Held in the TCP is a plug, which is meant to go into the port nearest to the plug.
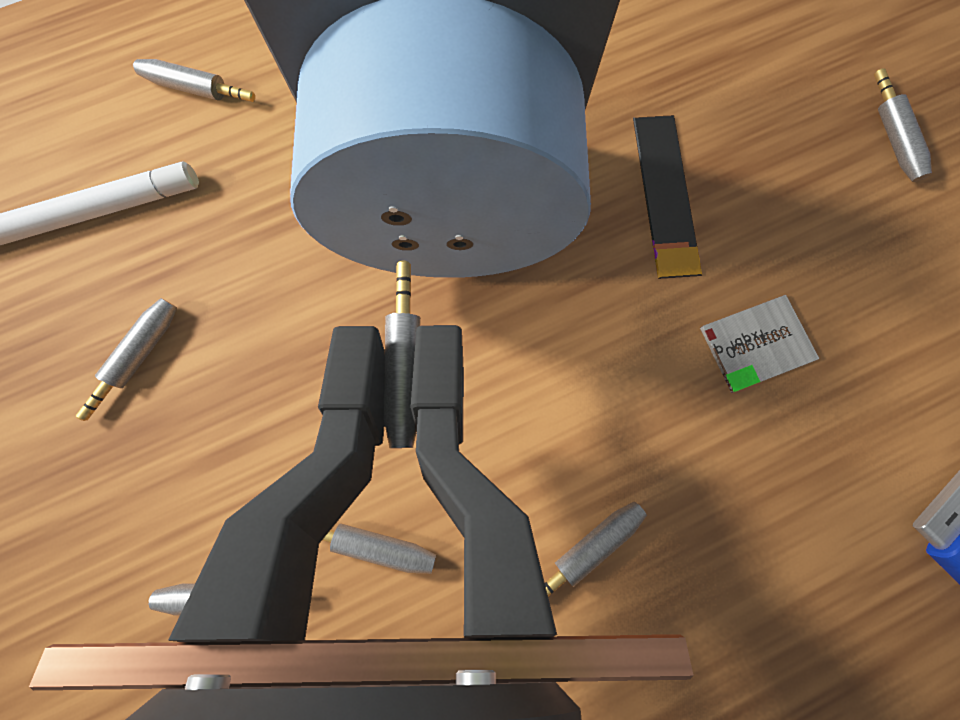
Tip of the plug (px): [404, 262]
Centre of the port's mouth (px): [396, 218]
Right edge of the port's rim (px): [404, 218]
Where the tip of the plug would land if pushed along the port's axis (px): [404, 225]
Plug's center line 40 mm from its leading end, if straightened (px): [400, 425]
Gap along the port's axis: 10 mm
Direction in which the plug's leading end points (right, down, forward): [-0.01, -0.99, 0.16]
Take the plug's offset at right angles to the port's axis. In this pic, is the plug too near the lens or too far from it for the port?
Too far
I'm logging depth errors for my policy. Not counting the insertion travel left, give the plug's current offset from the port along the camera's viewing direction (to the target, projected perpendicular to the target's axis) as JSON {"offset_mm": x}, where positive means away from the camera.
{"offset_mm": 3}
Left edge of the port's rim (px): [388, 217]
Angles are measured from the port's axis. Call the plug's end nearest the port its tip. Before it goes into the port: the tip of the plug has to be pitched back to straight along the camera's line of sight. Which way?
Away from the lens
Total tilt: 2°
